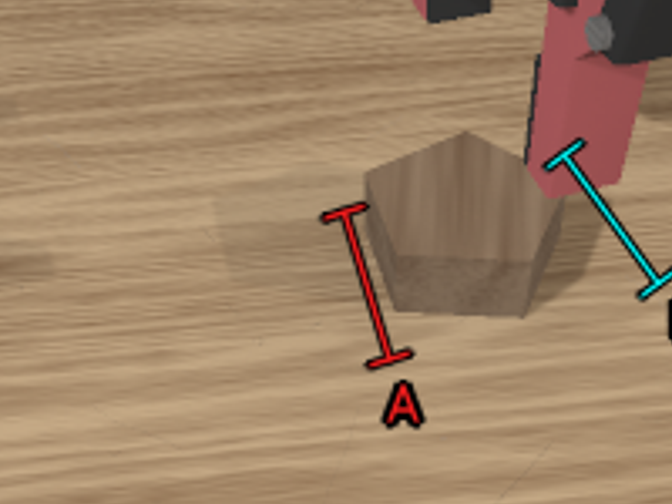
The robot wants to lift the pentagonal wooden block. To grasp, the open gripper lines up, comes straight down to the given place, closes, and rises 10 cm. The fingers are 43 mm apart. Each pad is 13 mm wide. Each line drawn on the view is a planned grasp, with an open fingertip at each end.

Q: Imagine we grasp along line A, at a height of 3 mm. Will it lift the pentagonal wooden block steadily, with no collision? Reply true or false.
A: false
